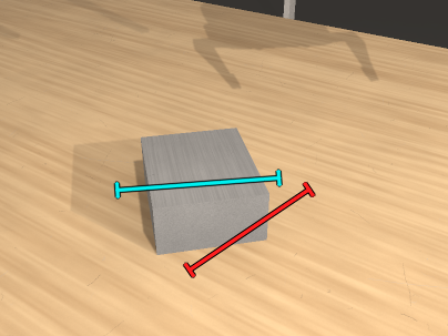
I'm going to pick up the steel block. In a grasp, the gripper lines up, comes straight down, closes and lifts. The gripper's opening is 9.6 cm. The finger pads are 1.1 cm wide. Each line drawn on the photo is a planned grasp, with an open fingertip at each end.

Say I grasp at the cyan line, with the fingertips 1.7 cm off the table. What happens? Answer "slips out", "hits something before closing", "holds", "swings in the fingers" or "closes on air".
holds
